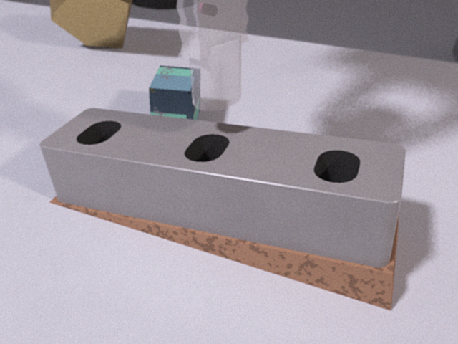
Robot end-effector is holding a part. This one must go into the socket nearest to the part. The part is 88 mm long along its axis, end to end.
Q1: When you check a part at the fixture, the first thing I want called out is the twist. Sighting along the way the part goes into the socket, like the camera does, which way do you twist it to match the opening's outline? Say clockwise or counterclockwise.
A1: counterclockwise

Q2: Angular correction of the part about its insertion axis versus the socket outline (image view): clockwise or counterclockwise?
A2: counterclockwise

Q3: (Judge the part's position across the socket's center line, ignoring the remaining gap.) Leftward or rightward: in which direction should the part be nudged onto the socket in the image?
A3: Leftward

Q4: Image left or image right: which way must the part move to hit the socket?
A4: Image left

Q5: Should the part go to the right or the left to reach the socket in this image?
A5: The left

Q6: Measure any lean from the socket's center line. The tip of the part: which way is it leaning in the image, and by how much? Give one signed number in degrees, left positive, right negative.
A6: 2.5°

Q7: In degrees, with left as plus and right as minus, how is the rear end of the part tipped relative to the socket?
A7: -2.5°

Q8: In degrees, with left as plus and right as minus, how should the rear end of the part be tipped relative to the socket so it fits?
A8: +2.5°

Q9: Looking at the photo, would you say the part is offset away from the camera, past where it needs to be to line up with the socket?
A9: Yes
